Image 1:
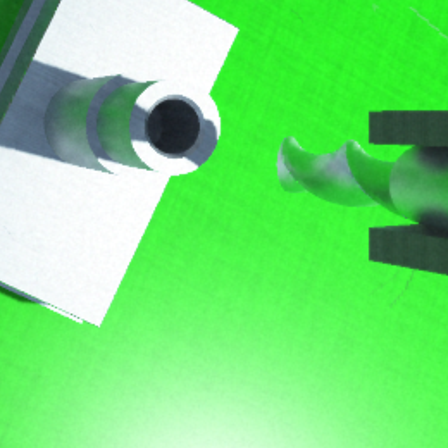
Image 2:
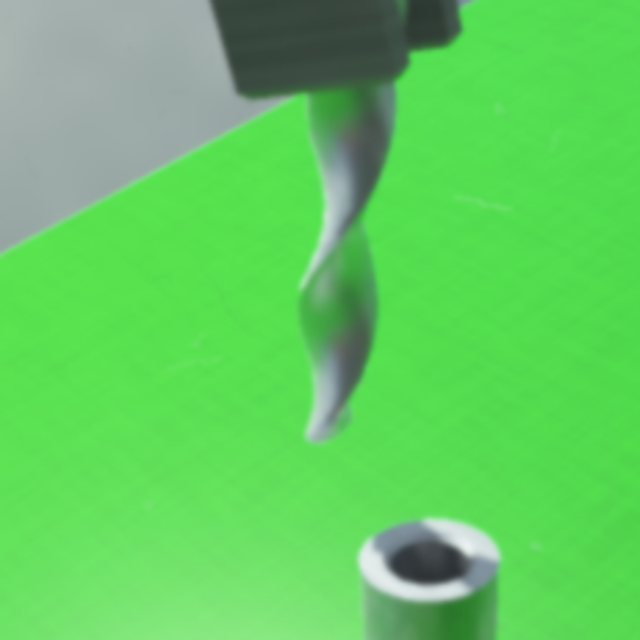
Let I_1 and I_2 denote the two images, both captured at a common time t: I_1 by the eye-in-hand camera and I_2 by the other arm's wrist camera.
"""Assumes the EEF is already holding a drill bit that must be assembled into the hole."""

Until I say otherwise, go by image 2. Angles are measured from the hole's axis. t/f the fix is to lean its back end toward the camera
false
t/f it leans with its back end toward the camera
true
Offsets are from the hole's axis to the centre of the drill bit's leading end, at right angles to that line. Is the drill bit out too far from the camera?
Yes
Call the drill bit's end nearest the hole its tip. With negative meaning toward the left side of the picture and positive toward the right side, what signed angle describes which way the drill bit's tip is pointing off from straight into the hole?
-6°
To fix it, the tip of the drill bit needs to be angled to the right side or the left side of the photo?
It needs to be angled to the right side.
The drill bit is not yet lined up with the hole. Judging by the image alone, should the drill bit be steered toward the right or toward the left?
Toward the right
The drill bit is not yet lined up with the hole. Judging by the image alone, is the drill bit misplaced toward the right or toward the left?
Toward the left
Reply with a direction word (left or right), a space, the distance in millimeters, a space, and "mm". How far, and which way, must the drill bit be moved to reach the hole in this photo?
right 10.6 mm
